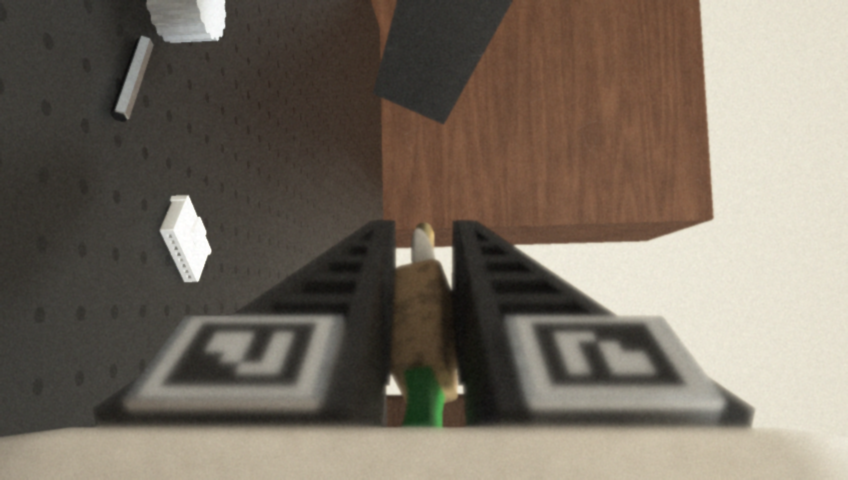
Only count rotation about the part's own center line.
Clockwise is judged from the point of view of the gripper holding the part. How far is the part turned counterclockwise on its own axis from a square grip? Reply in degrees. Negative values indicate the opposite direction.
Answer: 16
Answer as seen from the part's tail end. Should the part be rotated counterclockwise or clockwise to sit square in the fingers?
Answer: clockwise
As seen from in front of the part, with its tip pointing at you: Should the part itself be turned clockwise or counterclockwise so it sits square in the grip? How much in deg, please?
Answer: 16 degrees counterclockwise
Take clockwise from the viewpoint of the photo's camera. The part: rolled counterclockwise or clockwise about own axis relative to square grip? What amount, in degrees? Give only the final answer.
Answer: 16 degrees counterclockwise
